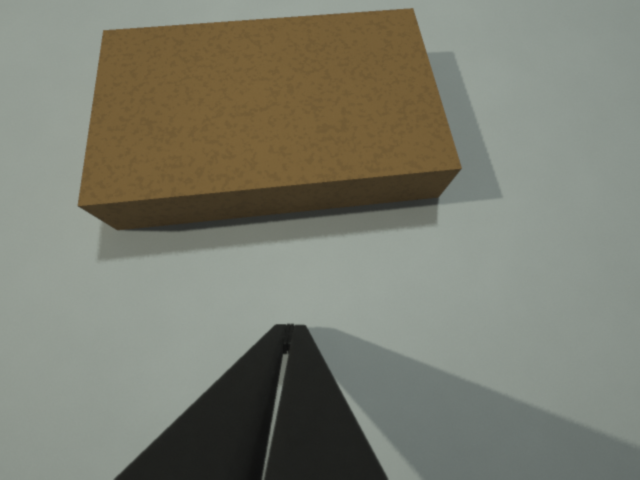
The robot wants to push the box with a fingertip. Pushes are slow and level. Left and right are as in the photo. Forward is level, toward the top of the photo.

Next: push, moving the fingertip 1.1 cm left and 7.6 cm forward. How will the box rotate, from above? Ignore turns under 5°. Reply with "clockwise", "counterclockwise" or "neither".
neither
